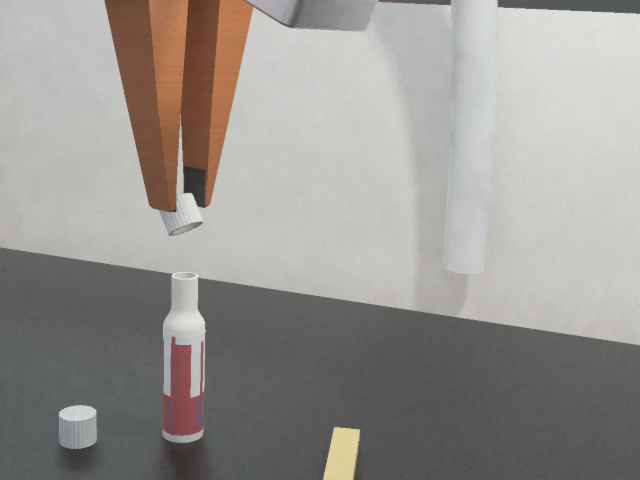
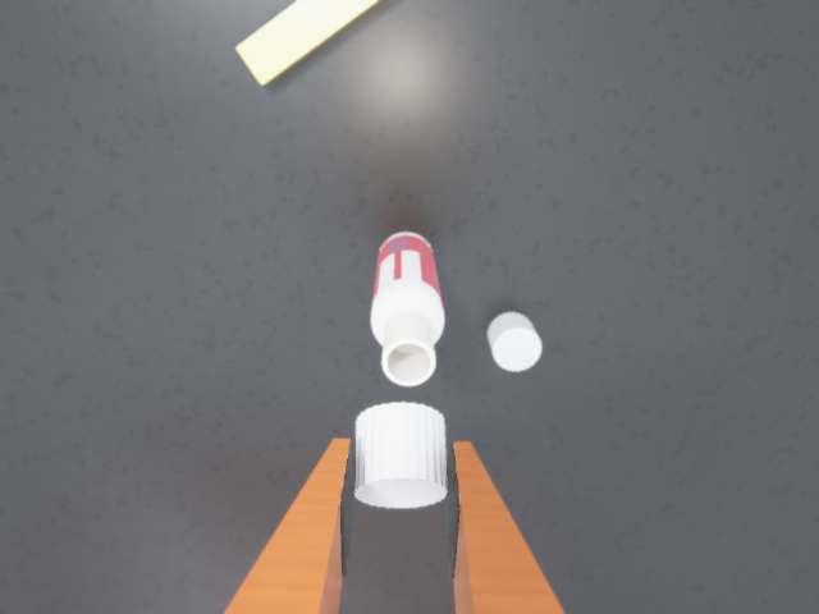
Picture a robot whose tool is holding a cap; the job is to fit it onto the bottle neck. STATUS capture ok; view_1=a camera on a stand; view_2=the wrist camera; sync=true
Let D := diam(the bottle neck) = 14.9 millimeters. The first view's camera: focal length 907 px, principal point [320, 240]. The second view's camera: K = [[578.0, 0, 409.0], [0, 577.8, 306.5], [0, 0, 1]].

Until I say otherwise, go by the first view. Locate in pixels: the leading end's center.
[186, 228]

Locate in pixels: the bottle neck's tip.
[184, 275]

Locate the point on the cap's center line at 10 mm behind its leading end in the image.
[179, 212]

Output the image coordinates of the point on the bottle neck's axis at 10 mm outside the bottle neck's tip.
[185, 258]

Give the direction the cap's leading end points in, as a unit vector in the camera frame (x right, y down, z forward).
[0.38, 0.92, -0.11]

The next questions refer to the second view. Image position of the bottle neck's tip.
[408, 362]

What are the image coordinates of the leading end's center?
[400, 422]

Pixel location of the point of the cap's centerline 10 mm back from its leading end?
[400, 462]

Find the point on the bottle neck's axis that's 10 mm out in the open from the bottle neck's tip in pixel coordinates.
[409, 380]

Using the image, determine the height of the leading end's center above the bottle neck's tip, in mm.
26

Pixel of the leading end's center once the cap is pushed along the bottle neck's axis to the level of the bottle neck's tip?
[400, 369]

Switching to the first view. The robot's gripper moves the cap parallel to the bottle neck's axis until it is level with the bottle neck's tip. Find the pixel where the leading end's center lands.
[185, 273]

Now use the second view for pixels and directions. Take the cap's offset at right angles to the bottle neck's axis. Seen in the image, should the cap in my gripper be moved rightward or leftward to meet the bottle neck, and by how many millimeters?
Rightward, 2 mm

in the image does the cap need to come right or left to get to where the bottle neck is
right

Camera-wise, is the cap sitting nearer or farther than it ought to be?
farther

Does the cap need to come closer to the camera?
Yes.

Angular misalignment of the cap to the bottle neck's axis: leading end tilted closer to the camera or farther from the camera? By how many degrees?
32.4° closer

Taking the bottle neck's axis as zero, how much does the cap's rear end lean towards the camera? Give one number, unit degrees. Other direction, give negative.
-32.4
